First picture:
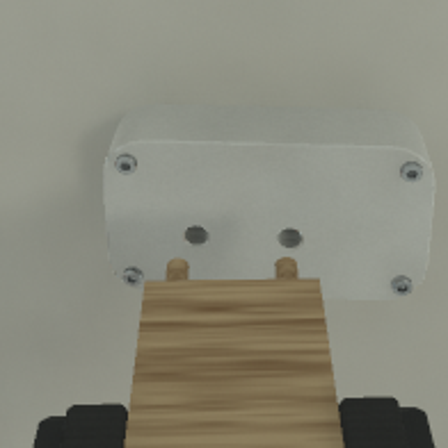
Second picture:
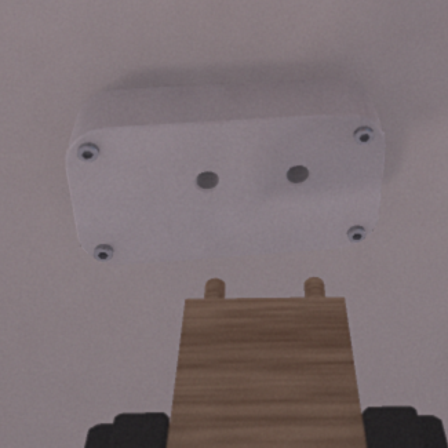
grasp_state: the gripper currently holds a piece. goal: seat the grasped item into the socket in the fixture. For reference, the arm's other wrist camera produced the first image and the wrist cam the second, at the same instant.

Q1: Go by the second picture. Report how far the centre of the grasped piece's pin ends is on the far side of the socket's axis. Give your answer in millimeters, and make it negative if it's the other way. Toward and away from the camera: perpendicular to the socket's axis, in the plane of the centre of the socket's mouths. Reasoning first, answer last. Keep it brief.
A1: The second picture: tip at (264, 282), socket at (253, 178)
The first picture: tip at (232, 263), socket at (242, 238)
Let g be the gap along the axis, d the offset away from the second picture's camera, and s the offset to the right in the second picture
s ≈ 0.6 mm
In the second picture it looks 20.5 mm out along the axis: 0.7 g + 0.72 d = 20.5
In the first picture it looks 4.4 mm out along the axis: 0.68 g - 0.73 d + 0.07 s = 4.4
Solving: g = 18.1 mm, d = 10.9 mm
So: 10.9
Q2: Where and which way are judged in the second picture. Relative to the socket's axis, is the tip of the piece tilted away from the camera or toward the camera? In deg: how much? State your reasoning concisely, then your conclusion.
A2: Tip at (264, 282)
30 mm back along its center line: (266, 436)
If it were straight, that would be at (278, 442)
The difference has a component of 7.2 px toward the camera
At about 3.59 px/mm, that's 7.2 / 3.59 = 2.0 mm
Its back end leans asin(2.0 / 30) = 4° that way, so its tip points away from the camera
So: away, 4°
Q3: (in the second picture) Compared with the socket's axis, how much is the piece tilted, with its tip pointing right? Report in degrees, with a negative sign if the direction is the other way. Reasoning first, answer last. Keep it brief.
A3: Tip at (264, 282)
30 mm back along its center line: (266, 436)
If it were straight, that would be at (278, 442)
The difference has a component of 11.7 px left
At about 6.11 px/mm, that's 11.7 / 6.11 = 1.9 mm
Its back end leans asin(1.9 / 30) = 4° that way, so its tip points right
So: 4
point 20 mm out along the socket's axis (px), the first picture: (238, 317)
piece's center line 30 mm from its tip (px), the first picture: (233, 430)
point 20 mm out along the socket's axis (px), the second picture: (259, 253)
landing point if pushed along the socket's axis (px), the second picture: (258, 214)
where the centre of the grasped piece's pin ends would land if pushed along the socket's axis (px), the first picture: (237, 196)
